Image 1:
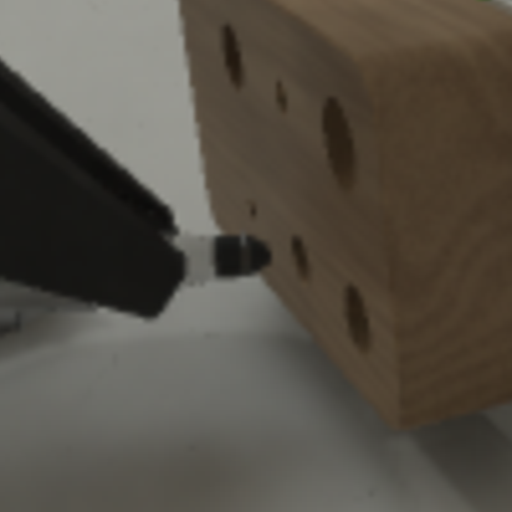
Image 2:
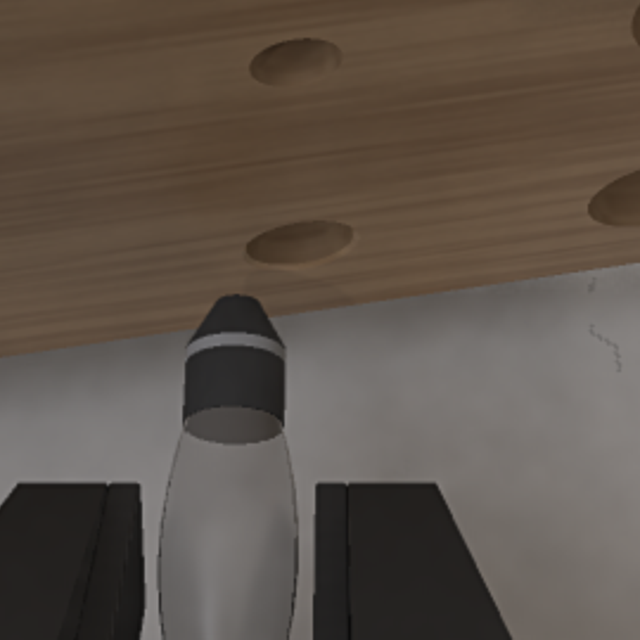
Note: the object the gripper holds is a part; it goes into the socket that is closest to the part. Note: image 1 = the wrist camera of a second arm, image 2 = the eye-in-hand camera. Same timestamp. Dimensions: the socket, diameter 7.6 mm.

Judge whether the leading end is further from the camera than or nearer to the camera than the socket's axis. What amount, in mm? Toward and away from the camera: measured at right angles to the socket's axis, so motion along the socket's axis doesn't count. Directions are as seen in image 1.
4.4 mm further

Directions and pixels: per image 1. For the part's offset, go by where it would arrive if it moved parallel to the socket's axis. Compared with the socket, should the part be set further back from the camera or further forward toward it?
Further forward

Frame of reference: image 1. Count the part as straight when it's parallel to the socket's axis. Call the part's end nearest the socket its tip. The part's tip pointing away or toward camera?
toward

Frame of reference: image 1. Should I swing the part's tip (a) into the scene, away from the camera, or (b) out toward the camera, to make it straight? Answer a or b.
a

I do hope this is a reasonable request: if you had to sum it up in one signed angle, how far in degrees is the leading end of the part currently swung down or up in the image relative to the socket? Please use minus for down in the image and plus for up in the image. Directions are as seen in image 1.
-7°
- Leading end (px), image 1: (269, 253)
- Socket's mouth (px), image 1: (300, 260)
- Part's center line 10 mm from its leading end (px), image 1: (205, 258)
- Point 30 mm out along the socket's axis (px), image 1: (110, 302)
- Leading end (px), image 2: (237, 304)
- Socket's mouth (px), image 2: (300, 246)
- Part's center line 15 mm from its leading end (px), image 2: (229, 525)
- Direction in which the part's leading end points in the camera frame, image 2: [0.00, -0.81, 0.59]
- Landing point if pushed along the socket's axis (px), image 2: (231, 254)
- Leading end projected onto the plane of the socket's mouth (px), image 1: (291, 248)

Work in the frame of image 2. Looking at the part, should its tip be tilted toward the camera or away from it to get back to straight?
toward

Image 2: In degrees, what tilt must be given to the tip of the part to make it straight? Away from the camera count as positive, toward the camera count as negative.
-5°
